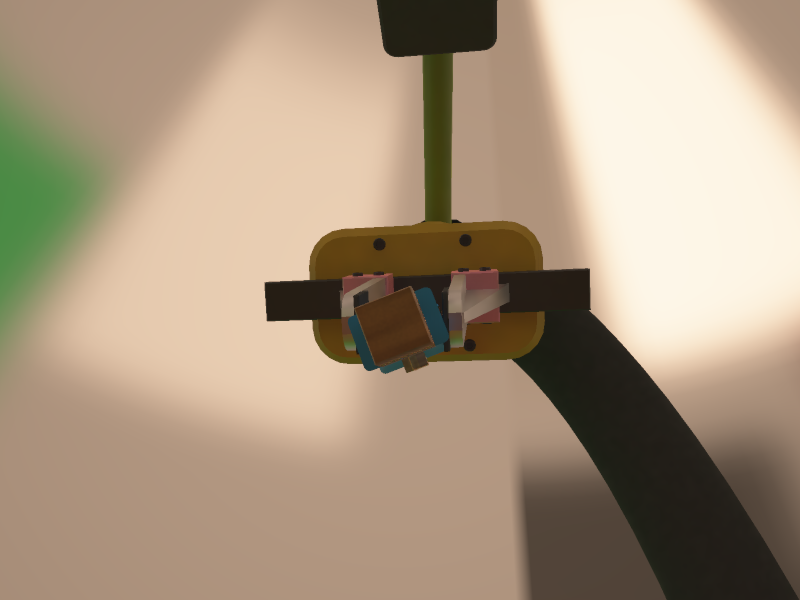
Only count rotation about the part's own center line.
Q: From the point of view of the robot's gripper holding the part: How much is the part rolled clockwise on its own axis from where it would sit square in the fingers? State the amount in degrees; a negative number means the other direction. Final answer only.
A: 20
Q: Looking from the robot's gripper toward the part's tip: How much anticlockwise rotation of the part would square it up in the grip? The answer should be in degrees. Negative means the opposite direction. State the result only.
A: 20
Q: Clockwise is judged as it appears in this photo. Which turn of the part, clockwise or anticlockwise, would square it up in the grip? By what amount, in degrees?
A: clockwise, 20°
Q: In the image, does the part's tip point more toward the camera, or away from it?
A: toward
